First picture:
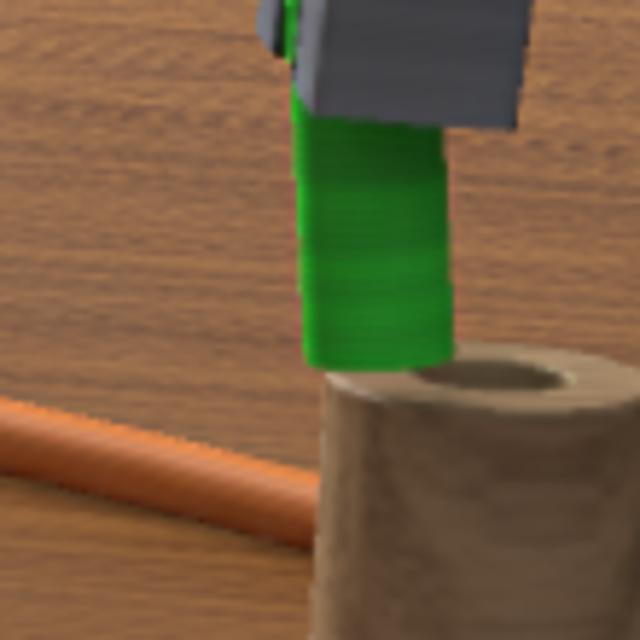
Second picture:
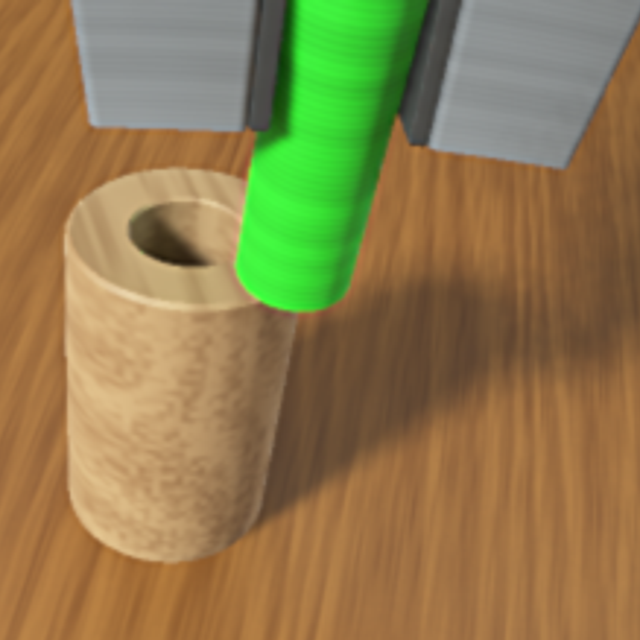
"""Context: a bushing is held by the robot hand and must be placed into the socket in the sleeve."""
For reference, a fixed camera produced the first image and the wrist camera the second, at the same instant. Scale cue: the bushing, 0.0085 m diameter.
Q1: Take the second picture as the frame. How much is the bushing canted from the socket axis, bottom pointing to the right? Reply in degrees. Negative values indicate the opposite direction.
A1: -1
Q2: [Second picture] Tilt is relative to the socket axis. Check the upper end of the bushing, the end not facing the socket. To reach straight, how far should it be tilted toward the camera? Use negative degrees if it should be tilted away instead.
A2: -6°
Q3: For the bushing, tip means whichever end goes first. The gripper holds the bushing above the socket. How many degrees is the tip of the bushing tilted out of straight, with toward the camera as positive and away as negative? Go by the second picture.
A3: -6°
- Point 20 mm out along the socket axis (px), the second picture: (208, 11)
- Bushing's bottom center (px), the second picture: (293, 270)
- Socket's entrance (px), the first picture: (492, 374)
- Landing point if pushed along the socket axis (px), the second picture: (289, 294)
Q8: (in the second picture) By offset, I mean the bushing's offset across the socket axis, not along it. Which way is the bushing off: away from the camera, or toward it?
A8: toward
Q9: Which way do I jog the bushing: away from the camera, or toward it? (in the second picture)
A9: away
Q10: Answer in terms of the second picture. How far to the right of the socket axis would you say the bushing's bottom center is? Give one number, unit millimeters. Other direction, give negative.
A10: 8.2
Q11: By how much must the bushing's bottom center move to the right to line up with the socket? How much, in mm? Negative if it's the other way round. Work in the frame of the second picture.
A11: -8.2
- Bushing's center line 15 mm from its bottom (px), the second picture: (326, 115)
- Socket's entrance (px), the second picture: (188, 230)
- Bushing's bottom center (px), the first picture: (380, 356)
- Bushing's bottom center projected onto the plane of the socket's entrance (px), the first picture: (377, 398)
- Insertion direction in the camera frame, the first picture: [-0.06, 0.99, 0.09]
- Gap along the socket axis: 2.4 mm
